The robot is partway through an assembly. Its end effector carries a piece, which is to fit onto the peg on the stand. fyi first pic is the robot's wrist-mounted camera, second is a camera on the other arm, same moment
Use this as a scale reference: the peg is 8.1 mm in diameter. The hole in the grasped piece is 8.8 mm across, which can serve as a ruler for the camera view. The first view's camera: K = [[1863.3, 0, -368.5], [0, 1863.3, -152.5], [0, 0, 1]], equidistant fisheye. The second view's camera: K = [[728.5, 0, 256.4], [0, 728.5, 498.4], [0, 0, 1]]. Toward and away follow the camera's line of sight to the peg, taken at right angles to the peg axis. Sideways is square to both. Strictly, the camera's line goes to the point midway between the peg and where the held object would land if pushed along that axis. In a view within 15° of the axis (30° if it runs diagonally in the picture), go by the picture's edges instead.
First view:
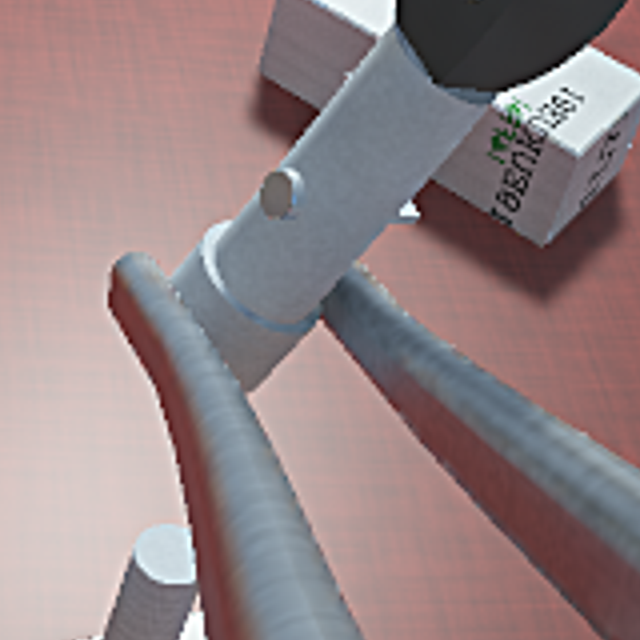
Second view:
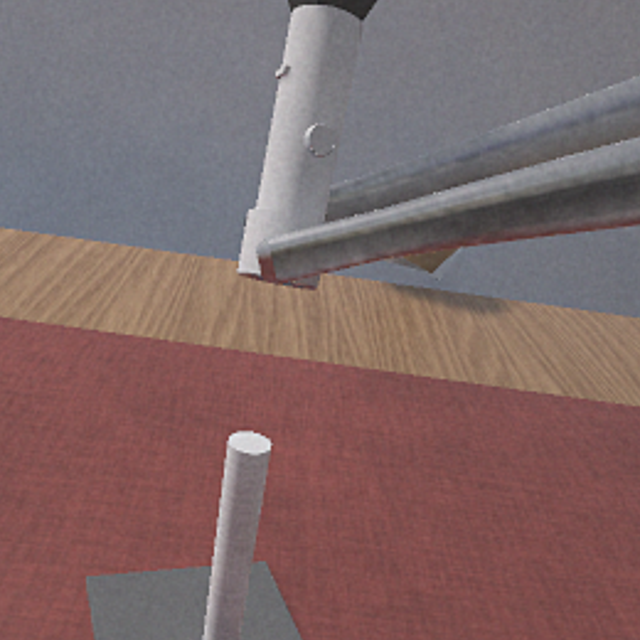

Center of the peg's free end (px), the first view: (172,554)
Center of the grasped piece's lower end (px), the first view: (205,342)
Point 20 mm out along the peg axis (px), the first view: (218,424)
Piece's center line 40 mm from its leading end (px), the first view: (466,32)
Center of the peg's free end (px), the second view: (249,442)
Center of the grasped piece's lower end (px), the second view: (277,282)
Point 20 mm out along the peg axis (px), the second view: (264,341)
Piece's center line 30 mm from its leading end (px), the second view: (317,75)
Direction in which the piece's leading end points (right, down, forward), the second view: [-0.19, 0.95, 0.23]
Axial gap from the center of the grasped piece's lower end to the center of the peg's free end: 3.15 cm
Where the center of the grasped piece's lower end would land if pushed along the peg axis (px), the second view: (251,453)
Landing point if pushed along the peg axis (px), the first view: (134,556)
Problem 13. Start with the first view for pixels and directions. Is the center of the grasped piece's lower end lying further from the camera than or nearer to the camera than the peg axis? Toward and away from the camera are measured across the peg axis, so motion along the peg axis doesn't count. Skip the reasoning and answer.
Nearer
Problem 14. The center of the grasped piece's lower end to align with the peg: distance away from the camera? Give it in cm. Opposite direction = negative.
0.19
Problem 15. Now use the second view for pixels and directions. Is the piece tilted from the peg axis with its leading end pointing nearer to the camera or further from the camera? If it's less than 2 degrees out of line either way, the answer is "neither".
Nearer
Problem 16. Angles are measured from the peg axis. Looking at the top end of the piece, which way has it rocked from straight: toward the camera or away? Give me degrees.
Away from the camera, 20°
